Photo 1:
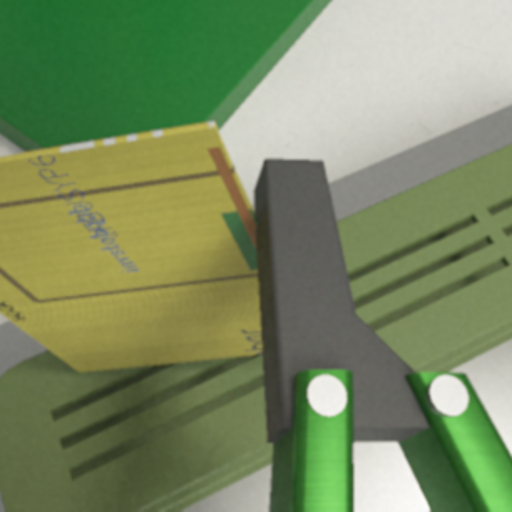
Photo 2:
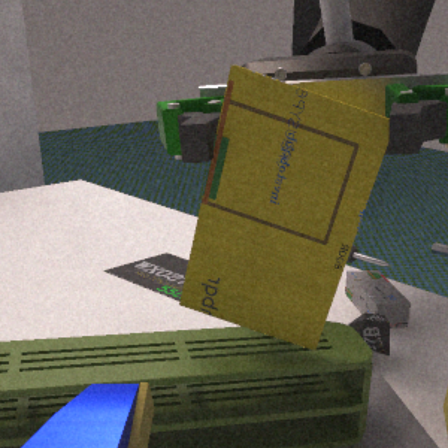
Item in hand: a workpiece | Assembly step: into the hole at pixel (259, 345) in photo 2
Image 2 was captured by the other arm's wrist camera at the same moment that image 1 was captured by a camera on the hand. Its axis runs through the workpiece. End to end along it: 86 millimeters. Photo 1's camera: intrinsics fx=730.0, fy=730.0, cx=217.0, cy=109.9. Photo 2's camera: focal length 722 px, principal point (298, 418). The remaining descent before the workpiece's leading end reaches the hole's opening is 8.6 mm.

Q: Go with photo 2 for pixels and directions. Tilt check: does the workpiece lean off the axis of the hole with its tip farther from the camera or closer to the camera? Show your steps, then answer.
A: If it were straight, the workpiece would be seen about 66° from end-on
It's seen about 62° from end-on
Its upper end leans 66 - 62 = 4° closer to the camera, so its tip points farther from the camera
=> Farther

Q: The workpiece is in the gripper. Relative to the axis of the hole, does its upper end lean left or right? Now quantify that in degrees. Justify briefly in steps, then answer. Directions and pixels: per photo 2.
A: Tip at (247, 327)
50 mm back along its center line: (283, 202)
If it were straight, that would be at (249, 193)
The difference has a component of 33.4 px right
At about 2.94 px/mm, that's 33.4 / 2.94 = 11.4 mm
Its upper end leans asin(11.4 / 50) = 13° that way, so its tip points left
=> 13° right

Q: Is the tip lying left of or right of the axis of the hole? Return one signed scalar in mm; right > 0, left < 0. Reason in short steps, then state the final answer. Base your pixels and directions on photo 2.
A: Tip at (247, 327), hole at (259, 345)
Gap along the axis ≈ 8.6 mm
Pushed straight in, it lands at (247, 348)
Its miss has a component of 12.3 px left
Scale that way ≈ 2.6 px/mm
Offset = 12.3 / 2.6 = 4.7 mm
=> -4.7

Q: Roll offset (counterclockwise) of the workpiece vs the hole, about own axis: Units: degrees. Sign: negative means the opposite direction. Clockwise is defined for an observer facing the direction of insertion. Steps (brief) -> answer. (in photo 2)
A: Across its tip, its midline runs from (182, 306) to (311, 349)
Matched to the hole, that would run from (180, 319) to (310, 335)
So it's rolled about 23° clockwise
=> -23

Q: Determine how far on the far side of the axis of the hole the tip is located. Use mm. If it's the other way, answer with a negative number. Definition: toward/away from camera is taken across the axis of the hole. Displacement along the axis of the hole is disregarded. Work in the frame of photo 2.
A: -3.4

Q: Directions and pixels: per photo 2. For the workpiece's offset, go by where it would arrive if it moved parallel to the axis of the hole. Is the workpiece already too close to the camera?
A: Yes
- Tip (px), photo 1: (193, 359)
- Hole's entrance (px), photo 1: (177, 389)
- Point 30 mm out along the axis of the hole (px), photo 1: (169, 351)
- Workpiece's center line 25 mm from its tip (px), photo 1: (158, 319)
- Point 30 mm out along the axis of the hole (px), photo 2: (261, 270)
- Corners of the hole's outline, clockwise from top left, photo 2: (187, 348), (327, 339), (328, 341), (188, 351)
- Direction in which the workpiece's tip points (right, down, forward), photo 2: [-0.28, 0.78, 0.56]
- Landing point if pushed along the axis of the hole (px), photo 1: (194, 369)
